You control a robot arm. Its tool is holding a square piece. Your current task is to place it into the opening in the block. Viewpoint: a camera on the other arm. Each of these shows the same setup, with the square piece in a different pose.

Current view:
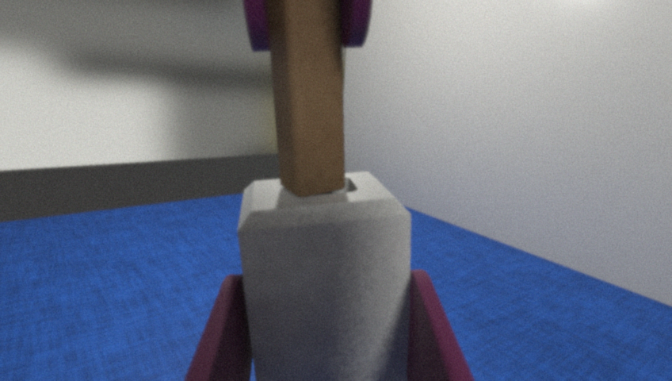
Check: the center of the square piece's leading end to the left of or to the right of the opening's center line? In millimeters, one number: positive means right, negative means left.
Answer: -2.5
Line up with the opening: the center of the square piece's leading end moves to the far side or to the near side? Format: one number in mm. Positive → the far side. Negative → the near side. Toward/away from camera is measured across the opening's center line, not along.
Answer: 0.9
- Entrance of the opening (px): (326, 185)
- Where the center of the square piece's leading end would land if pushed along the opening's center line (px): (312, 188)
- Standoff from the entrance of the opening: 0.3 mm

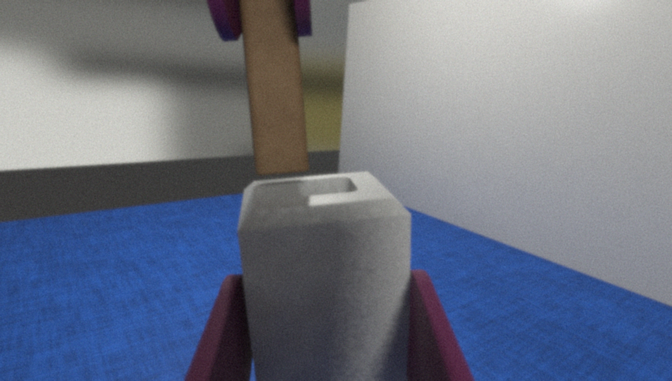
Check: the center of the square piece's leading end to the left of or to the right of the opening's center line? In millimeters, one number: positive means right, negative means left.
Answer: -7.8
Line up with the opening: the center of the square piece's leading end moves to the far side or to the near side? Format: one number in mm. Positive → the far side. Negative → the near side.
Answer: -2.8
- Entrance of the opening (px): (326, 185)
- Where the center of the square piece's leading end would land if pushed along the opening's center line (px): (282, 184)
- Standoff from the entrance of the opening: 2.3 mm

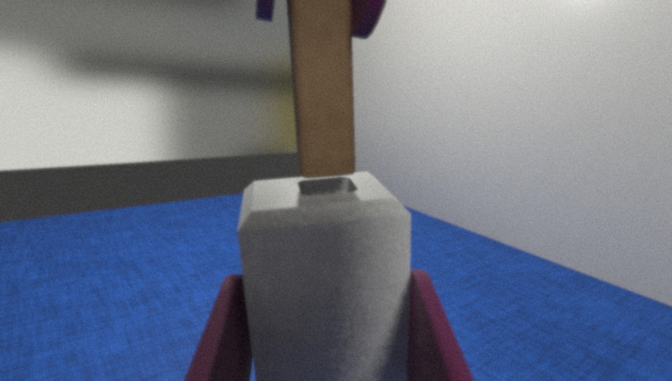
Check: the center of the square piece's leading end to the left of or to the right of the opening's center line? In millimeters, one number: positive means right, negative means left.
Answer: 0.0
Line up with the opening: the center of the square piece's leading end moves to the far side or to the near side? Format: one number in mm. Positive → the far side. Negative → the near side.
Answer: 0.1
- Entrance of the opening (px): (326, 185)
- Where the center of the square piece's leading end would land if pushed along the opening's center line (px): (326, 185)
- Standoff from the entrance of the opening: 2.8 mm

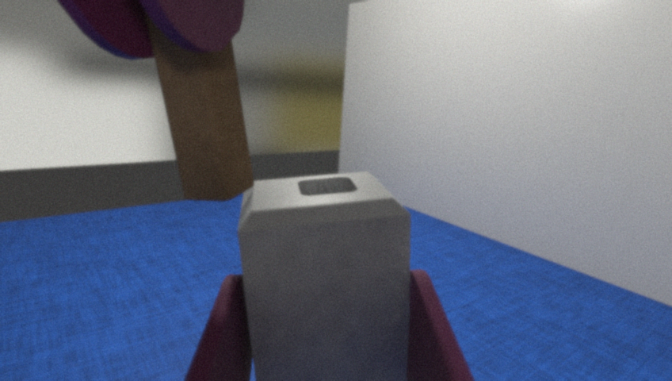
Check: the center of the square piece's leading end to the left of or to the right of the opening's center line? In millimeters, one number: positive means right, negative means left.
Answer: -18.0
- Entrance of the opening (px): (326, 185)
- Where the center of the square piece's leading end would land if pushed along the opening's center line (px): (220, 194)
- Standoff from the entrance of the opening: 0.4 mm

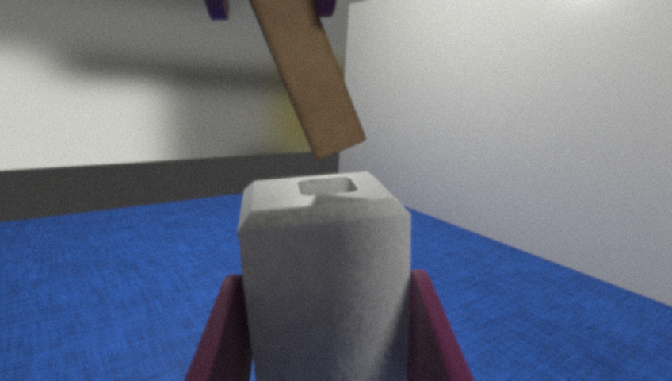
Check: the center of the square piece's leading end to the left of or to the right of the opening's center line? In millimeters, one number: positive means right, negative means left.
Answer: 2.5
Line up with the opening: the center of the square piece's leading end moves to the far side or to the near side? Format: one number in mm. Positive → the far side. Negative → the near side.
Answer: -0.5
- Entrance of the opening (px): (326, 185)
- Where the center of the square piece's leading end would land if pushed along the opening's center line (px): (340, 184)
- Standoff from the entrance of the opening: 6.4 mm

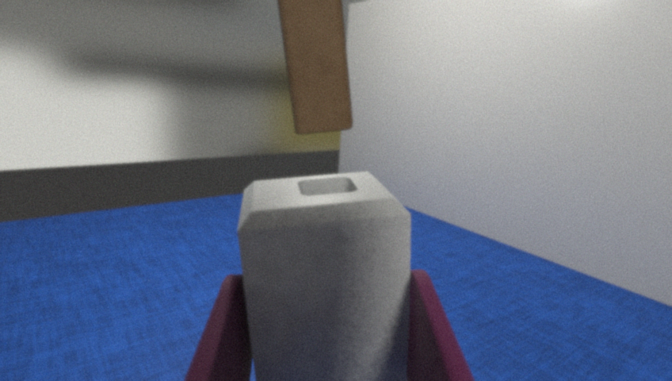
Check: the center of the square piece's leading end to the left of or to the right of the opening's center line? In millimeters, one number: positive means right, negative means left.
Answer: 0.3
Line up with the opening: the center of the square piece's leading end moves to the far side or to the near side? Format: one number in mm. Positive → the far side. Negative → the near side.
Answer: 1.4
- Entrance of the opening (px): (326, 185)
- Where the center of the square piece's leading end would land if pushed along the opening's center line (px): (328, 187)
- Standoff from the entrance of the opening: 10.3 mm

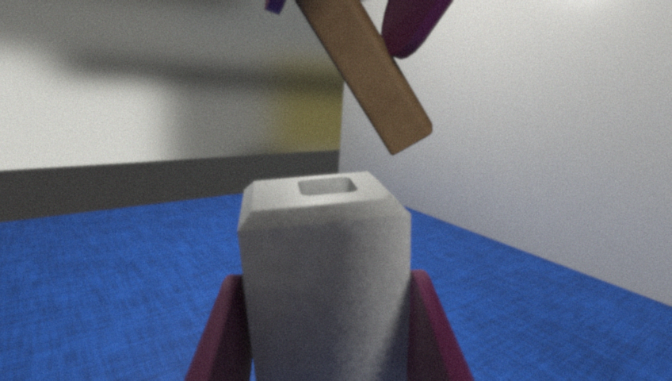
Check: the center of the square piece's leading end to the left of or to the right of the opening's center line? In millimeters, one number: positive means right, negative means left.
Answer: 15.9
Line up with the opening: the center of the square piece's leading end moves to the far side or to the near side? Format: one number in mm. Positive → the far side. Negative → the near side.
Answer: -12.3
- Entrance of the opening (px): (326, 185)
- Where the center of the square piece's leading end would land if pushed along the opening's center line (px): (411, 166)
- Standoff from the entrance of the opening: 5.4 mm

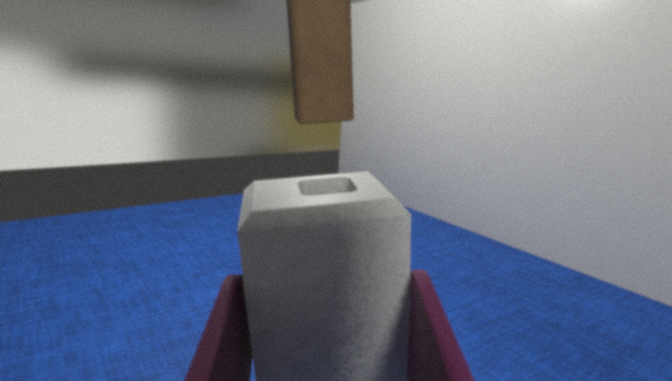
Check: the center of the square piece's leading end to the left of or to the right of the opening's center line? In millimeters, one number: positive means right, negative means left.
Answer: 0.0
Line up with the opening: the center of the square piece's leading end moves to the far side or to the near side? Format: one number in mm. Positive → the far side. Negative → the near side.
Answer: 0.0
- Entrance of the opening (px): (326, 185)
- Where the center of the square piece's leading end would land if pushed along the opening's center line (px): (326, 185)
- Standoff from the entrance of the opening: 11.5 mm
